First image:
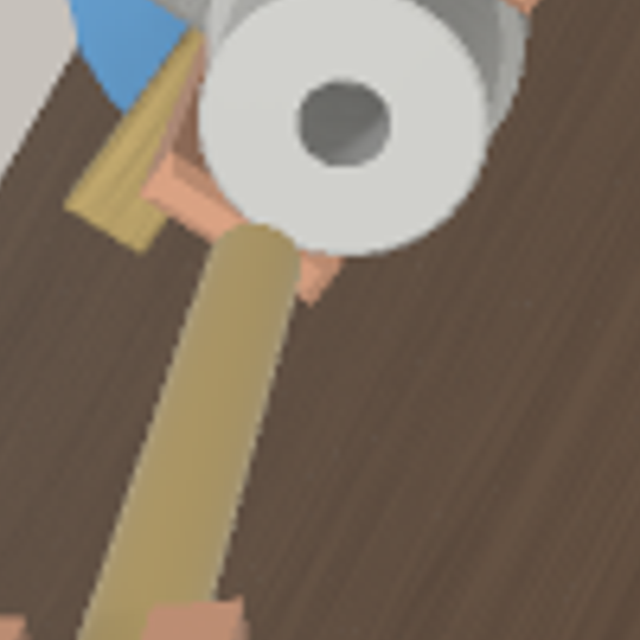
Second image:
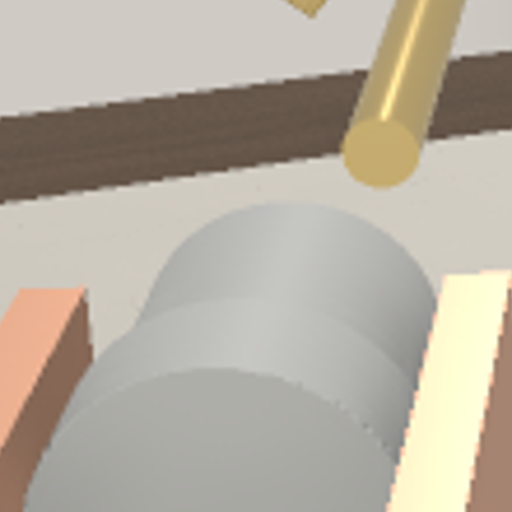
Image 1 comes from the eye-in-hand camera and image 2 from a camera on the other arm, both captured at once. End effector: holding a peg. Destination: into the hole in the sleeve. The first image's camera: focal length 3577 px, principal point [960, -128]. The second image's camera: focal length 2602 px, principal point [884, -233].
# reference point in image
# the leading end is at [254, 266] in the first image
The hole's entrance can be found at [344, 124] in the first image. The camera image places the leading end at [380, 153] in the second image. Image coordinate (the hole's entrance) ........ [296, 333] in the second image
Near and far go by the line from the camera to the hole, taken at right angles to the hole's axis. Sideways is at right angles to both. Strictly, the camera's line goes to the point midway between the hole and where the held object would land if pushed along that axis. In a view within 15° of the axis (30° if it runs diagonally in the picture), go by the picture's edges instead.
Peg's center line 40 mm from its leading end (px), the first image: [158, 581]
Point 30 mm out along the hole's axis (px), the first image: [295, 305]
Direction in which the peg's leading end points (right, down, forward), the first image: [-0.07, -0.28, 0.96]
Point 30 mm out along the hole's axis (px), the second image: [364, 138]
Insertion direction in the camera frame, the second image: [0.05, 0.28, -0.96]
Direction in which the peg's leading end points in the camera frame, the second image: [0.05, 0.28, -0.96]
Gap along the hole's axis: 22 mm
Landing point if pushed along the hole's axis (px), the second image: [331, 301]
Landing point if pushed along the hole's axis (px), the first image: [295, 134]
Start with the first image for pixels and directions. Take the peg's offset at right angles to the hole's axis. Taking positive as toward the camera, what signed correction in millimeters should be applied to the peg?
+2 mm
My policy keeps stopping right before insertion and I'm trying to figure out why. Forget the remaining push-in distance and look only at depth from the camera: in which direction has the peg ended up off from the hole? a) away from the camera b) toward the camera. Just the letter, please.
a
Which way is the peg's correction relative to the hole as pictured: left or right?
Right
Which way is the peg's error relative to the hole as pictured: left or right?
Left
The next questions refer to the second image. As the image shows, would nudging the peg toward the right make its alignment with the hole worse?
Yes
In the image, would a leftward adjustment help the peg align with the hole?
Yes
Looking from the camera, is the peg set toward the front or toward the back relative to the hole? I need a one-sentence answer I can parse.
It is set toward the front.
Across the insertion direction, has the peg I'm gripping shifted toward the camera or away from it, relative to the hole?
It has shifted toward the camera.
